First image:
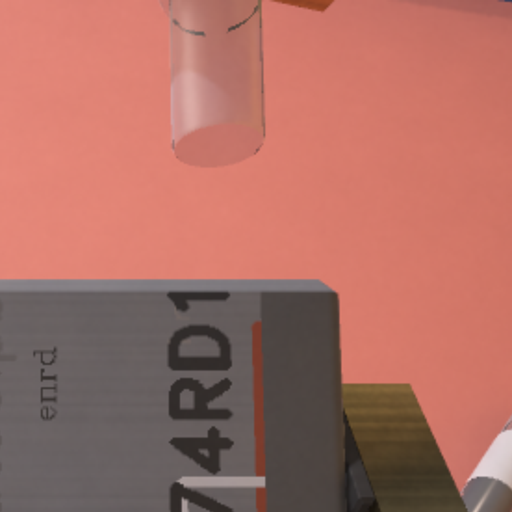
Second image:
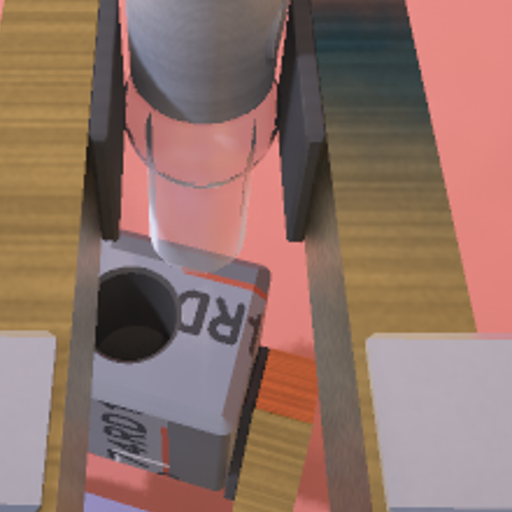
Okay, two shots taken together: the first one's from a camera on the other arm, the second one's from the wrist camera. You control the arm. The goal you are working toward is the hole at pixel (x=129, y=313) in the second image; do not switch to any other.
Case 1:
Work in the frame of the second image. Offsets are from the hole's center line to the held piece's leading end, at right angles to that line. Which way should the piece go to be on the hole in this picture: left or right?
left
